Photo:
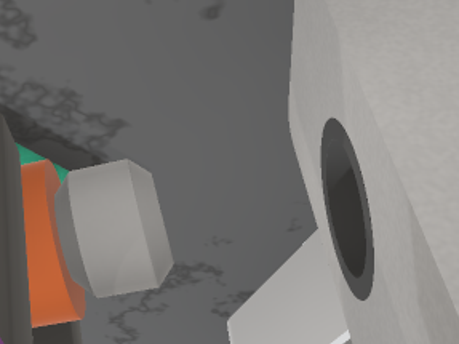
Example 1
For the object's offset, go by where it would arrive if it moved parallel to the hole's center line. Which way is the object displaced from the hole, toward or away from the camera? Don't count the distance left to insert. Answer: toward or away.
toward
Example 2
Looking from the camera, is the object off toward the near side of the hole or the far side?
Near side
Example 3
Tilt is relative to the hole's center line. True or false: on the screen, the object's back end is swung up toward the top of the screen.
False
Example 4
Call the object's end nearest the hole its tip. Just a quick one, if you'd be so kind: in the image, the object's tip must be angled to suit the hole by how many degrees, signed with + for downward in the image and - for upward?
+8°
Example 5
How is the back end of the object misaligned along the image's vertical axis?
Tilted down
